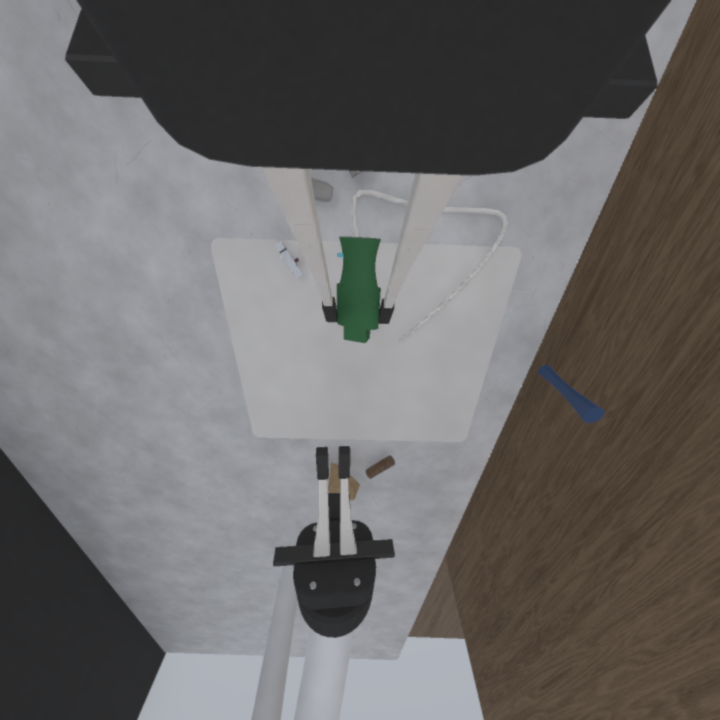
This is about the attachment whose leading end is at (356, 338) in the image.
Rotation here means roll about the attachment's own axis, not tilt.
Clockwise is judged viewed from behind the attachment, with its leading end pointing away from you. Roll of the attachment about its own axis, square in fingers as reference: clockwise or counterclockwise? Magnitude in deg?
Clockwise, 19°
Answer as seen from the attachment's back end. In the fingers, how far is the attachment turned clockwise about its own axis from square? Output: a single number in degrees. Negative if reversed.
19
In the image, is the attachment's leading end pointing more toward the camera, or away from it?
Away
